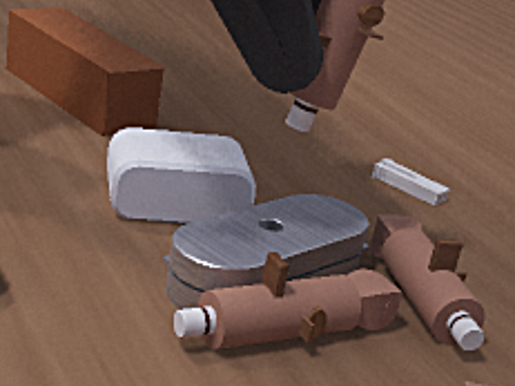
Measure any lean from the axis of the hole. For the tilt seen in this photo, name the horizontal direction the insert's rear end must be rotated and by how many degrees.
Left, 13°

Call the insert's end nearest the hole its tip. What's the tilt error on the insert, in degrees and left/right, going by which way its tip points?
13° left

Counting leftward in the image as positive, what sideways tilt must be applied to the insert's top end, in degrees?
13°

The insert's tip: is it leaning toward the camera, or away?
toward

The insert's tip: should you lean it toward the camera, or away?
away

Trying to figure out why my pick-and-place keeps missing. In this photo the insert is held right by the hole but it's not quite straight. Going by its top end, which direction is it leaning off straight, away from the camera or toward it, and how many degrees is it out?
Away from the camera, 6°

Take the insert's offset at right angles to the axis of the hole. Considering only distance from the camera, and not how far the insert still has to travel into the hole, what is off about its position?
It is too far from the camera

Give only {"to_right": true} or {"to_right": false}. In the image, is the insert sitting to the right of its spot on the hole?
{"to_right": true}
